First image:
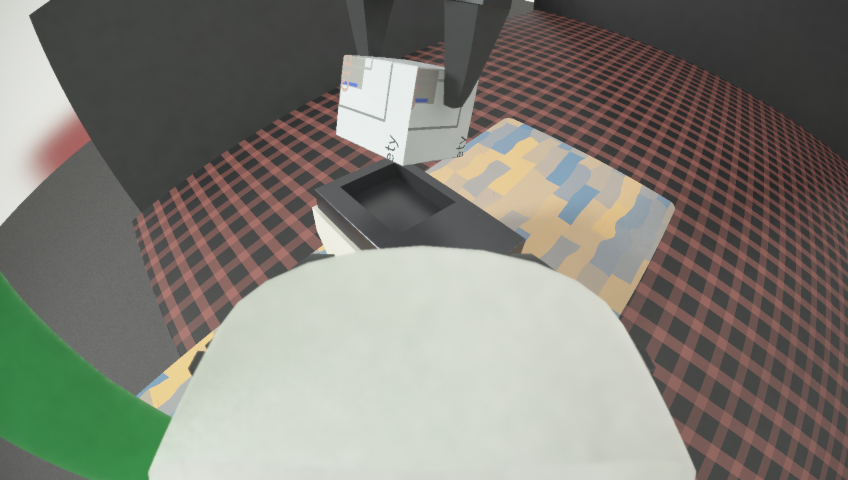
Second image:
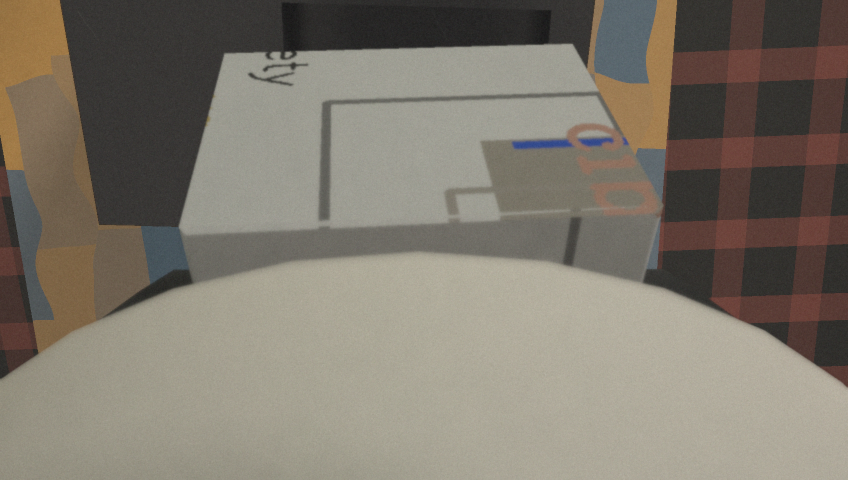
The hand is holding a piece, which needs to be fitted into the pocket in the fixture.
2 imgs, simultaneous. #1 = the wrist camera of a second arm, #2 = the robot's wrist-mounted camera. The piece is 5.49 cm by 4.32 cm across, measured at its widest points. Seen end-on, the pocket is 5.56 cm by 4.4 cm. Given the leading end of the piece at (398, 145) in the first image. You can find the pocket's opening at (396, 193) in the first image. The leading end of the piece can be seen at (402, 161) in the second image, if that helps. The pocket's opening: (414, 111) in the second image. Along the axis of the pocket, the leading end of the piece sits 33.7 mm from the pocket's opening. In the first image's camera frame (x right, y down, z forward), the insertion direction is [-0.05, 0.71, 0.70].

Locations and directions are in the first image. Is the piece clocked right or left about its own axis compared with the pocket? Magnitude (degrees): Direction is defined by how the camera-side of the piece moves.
1° right

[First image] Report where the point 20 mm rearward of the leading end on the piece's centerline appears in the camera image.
(403, 108)

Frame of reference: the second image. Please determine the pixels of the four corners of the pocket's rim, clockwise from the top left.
(281, 2), (551, 10), (532, 207), (291, 200)

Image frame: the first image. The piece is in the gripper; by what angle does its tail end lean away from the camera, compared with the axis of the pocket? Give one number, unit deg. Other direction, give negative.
14

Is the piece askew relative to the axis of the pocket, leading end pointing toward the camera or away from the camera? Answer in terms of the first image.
Toward

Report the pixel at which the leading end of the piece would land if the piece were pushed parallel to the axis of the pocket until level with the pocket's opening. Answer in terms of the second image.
(407, 110)

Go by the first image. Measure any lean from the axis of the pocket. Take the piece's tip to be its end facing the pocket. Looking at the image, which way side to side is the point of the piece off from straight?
Left

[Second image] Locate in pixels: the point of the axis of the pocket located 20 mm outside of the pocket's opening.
(412, 138)

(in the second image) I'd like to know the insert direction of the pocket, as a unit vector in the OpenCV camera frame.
[0.01, -0.42, 0.91]

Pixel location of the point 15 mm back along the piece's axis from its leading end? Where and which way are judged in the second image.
(408, 212)

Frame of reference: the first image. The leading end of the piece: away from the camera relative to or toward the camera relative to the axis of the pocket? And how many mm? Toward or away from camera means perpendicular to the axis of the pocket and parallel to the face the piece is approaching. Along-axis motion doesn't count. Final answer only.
1 mm toward

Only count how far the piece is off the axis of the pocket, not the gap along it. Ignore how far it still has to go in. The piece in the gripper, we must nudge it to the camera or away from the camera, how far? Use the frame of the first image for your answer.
Away from the camera, 1 mm.

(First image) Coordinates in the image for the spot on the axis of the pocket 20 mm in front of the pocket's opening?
(396, 165)

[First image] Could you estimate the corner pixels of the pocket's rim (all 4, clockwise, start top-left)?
(339, 186), (395, 161), (455, 202), (397, 235)

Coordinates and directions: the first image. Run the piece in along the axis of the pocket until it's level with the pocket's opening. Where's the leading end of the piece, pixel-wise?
(397, 195)

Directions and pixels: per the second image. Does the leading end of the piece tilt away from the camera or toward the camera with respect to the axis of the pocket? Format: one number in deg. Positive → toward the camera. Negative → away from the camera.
14

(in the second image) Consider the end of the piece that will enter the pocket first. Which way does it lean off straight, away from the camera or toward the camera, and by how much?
Toward the camera, 14°
